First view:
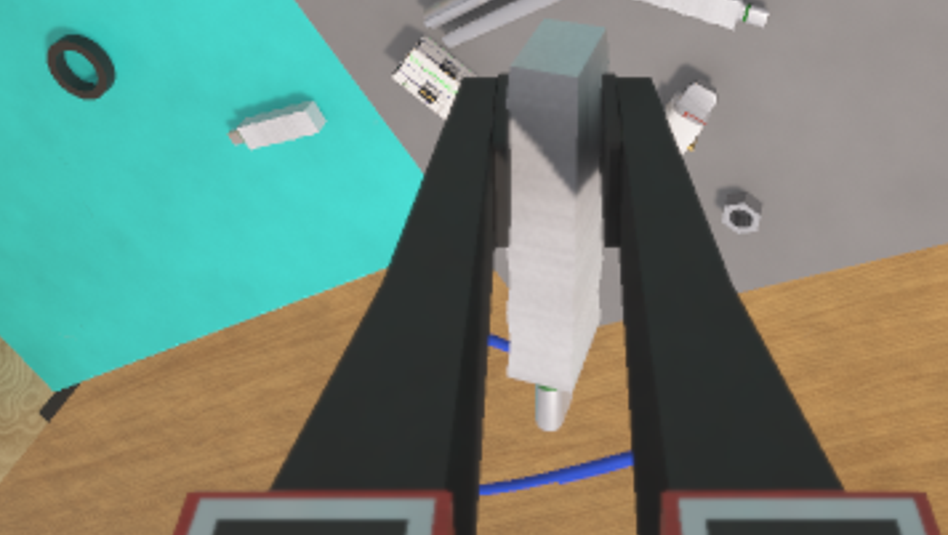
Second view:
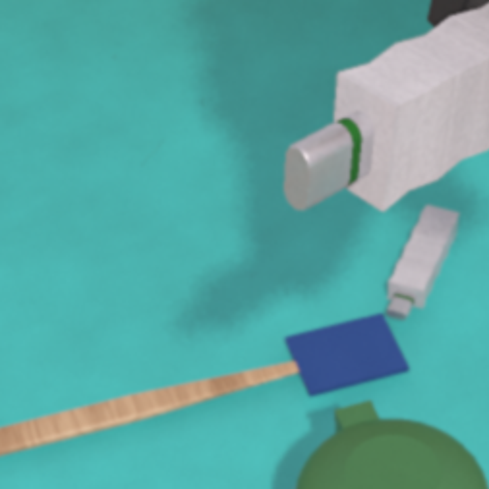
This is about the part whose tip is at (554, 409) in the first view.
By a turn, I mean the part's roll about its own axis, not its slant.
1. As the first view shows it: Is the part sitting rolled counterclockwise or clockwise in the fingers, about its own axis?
clockwise
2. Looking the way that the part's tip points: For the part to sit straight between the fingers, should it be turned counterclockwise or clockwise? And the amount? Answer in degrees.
17° counterclockwise
